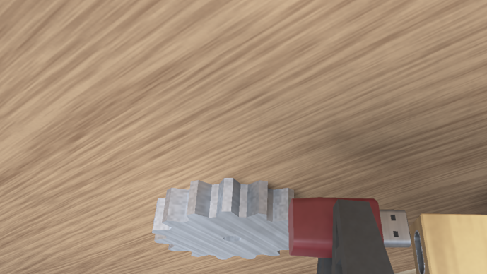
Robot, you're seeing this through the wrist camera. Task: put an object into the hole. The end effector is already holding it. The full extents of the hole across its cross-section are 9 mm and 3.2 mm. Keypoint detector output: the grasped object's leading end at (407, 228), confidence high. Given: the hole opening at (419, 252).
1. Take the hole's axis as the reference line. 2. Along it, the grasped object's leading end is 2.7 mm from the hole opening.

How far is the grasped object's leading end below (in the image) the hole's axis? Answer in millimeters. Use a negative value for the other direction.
-5.0
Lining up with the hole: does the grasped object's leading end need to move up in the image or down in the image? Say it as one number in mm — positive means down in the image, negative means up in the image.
5.0
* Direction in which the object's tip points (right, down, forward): [0.98, 0.07, 0.17]
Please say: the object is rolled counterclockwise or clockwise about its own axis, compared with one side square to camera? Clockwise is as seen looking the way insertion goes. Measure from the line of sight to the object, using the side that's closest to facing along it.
Counterclockwise
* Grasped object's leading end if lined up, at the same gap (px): (407, 252)
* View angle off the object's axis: 69°
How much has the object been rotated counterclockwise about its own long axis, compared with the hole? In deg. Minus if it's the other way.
3
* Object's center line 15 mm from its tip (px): (340, 227)
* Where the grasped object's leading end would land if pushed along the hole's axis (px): (419, 228)
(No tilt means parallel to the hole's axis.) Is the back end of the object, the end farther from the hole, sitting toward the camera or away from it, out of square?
Toward the camera
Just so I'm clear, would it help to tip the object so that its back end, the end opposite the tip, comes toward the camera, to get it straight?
No
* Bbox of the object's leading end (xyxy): [402, 209, 411, 247]
